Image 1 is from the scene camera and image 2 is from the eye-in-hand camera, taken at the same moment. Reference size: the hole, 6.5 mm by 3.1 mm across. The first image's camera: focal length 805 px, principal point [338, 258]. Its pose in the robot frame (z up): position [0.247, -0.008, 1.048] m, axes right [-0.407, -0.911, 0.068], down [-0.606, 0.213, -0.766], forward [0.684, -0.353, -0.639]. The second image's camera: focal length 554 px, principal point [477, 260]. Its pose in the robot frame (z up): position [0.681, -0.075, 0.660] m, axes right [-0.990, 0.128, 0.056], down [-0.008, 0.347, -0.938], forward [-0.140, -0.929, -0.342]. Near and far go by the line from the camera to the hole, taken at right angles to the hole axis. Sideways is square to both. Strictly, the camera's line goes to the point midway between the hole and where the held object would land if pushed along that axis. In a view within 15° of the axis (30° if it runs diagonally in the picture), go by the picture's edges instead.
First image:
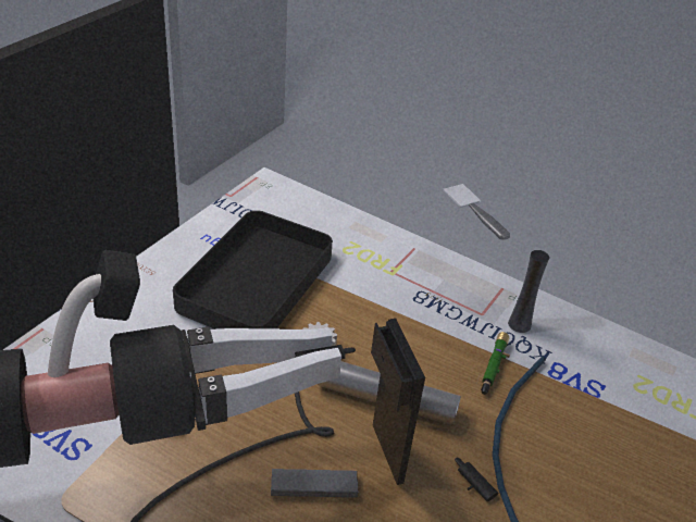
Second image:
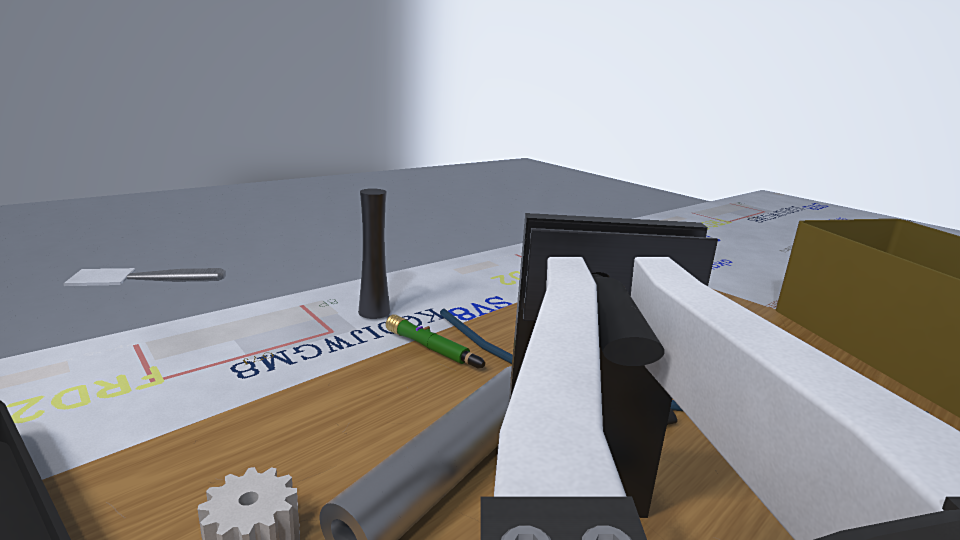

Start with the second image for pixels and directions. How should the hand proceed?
Move the grasped part 1.4 mm right and 11.0 mm away from the camera. Then push it straight in.
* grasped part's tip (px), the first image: [355, 349]
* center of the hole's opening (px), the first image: [382, 359]
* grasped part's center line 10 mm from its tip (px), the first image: [342, 351]
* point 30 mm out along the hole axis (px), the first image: [346, 365]
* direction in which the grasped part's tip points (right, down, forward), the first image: [0.96, -0.13, 0.26]
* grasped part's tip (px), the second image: [593, 276]
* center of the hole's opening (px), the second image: [599, 277]
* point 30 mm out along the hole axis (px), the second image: [620, 315]
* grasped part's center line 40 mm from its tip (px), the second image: [627, 339]
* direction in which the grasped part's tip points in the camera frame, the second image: [0.00, -0.34, 0.94]
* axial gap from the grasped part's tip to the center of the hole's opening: 21.2 mm
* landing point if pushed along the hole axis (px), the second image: [581, 252]
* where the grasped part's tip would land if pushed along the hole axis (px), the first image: [380, 344]
